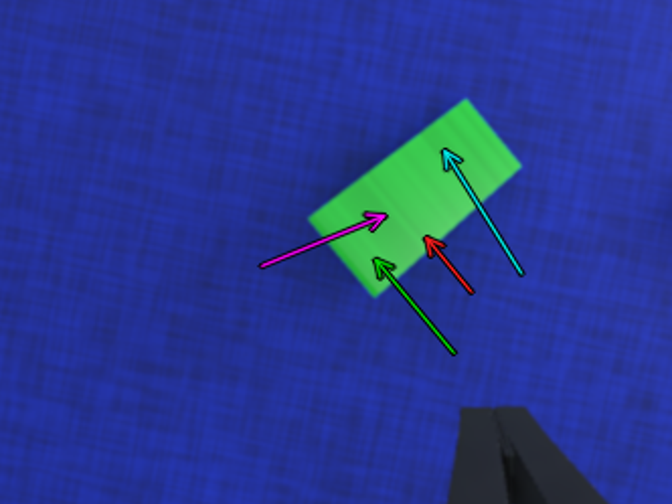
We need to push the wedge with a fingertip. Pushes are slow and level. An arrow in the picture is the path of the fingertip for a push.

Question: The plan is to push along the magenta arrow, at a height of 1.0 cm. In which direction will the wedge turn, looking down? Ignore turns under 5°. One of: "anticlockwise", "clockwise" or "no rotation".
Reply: no rotation
